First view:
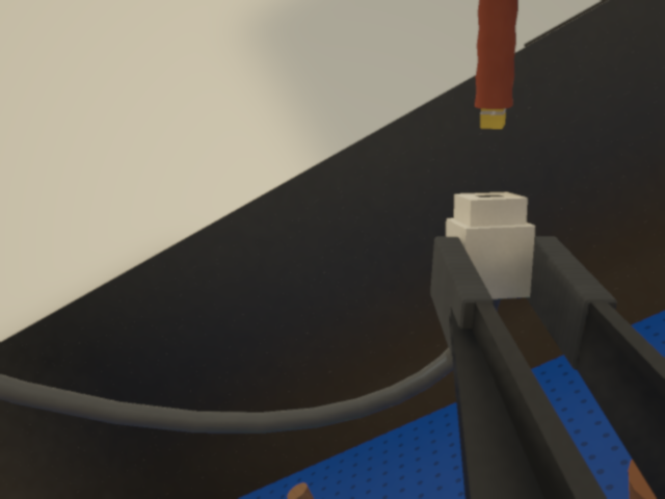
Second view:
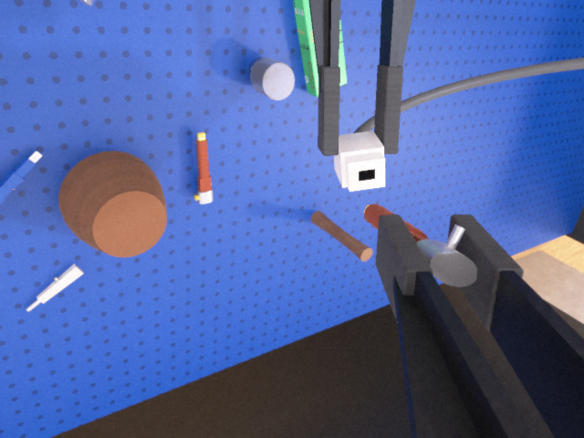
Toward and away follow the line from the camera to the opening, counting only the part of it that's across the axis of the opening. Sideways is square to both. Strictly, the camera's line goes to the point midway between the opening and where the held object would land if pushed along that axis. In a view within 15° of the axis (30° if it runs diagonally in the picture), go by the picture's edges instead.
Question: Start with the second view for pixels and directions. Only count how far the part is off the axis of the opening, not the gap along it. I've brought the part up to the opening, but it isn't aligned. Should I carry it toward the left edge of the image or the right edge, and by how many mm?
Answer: The right edge, 4.4 mm

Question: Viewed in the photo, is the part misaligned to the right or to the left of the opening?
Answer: Left

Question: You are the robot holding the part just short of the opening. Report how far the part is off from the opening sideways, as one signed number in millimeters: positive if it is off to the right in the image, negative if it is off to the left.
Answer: -4.4 mm

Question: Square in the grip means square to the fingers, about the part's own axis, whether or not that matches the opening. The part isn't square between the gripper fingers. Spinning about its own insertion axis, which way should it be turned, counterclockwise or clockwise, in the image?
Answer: counterclockwise

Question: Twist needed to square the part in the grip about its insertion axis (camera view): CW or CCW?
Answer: CCW

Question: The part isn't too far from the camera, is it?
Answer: Yes, it is.

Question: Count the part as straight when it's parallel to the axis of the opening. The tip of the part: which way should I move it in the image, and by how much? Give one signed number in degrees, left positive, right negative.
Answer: -11°

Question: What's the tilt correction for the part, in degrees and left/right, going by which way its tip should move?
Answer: 11° right

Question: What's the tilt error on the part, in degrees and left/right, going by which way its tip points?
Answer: 11° left

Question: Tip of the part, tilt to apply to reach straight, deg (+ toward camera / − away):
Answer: 13°

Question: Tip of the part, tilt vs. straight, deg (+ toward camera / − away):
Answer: -13°

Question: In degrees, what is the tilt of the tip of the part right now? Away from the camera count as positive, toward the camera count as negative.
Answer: +13°

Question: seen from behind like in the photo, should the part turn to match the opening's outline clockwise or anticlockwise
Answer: anticlockwise

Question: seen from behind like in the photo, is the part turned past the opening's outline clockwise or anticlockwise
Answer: clockwise

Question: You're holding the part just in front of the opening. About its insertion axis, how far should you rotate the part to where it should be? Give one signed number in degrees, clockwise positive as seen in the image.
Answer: -32°
